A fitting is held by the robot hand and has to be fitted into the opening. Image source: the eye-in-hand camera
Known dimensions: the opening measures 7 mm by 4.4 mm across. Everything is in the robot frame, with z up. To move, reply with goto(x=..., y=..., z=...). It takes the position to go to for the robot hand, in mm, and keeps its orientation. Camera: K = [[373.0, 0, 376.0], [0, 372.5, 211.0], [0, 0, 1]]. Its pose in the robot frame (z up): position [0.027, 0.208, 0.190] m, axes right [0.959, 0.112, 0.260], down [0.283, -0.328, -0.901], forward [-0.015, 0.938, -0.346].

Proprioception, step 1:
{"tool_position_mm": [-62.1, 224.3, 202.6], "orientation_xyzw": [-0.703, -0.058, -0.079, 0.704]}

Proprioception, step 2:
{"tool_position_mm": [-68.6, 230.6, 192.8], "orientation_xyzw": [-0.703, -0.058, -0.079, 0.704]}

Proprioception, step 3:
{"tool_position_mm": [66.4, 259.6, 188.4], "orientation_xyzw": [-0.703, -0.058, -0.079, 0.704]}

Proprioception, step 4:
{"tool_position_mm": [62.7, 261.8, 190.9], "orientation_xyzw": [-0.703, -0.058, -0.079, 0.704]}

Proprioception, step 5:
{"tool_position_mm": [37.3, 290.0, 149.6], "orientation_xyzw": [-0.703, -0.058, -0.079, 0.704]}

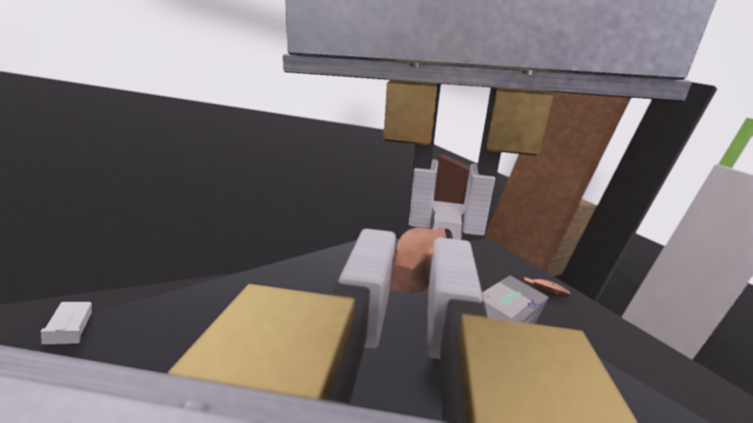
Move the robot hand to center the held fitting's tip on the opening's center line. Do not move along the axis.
goto(x=40.0, y=289.7, z=147.5)
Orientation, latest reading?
[-0.703, -0.058, -0.079, 0.704]
